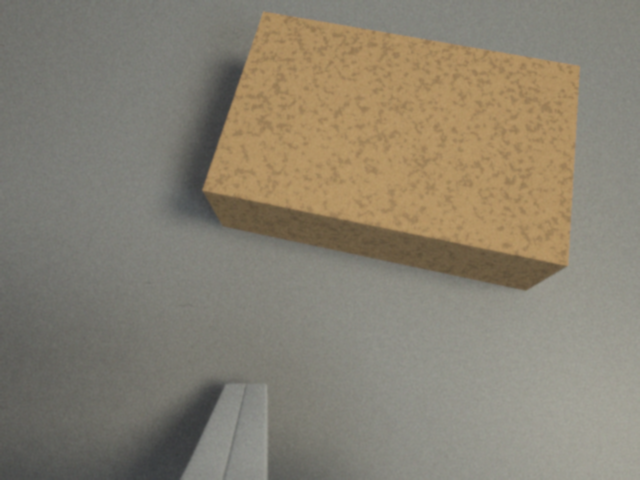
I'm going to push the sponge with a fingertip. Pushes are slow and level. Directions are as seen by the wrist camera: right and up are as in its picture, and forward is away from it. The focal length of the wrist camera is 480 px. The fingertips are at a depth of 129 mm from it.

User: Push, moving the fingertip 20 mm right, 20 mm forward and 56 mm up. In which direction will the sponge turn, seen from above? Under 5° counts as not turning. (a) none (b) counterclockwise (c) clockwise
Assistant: c

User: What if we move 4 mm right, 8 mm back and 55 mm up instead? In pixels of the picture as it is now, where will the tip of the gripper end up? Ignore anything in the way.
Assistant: (258, 179)
